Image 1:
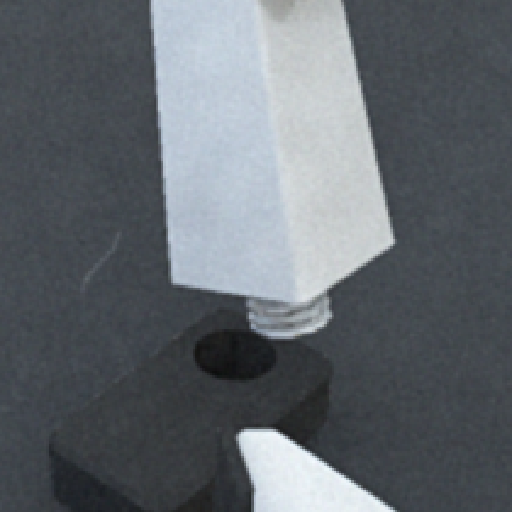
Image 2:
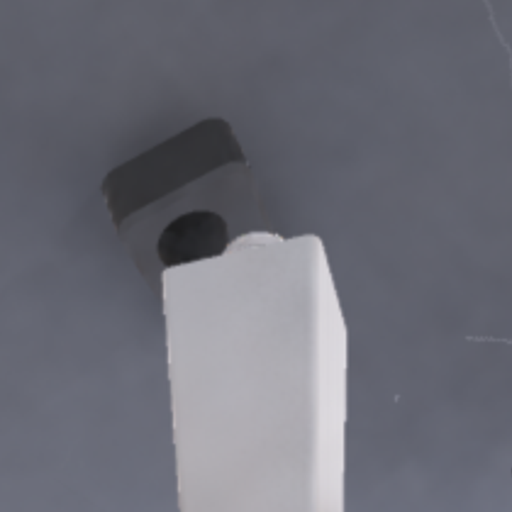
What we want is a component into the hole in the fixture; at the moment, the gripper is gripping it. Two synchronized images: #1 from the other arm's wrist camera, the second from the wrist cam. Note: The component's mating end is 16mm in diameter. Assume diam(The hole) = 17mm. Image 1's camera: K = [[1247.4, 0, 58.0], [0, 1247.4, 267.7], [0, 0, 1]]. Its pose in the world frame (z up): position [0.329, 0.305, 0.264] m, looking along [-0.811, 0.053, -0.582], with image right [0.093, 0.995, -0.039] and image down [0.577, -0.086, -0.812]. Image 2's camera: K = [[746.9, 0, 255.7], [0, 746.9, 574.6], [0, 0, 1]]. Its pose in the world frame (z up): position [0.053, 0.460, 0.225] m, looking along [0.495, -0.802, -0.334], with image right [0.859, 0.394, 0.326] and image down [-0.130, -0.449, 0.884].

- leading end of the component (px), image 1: (290, 322)
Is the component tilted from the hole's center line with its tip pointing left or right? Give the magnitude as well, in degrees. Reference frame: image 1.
right, 12 degrees
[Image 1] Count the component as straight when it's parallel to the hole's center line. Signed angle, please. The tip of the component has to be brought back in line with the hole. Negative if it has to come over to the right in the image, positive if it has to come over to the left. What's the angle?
12°
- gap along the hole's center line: 14 mm
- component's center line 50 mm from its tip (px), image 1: (254, 73)
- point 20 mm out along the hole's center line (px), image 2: (221, 310)
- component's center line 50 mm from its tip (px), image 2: (263, 465)
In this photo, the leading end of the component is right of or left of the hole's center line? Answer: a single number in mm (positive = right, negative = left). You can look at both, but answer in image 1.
11
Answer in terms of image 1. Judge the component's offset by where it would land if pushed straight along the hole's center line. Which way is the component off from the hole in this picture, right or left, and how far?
Right, 11 mm
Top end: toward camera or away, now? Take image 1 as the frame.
away
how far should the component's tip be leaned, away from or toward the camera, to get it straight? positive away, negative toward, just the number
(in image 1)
+14°
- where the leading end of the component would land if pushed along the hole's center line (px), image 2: (238, 213)
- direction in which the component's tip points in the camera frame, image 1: [0.19, 0.92, 0.33]
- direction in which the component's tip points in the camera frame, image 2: [-0.02, -0.94, 0.35]
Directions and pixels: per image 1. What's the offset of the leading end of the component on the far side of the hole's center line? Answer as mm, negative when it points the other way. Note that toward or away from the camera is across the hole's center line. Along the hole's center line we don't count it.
-5
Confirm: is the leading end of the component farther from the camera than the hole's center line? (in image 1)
no
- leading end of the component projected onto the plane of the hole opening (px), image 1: (285, 374)
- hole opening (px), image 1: (234, 354)
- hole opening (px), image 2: (193, 242)
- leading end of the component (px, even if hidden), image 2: (258, 258)
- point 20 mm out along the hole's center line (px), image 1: (239, 276)
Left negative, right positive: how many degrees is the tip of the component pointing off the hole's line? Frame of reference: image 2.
17°
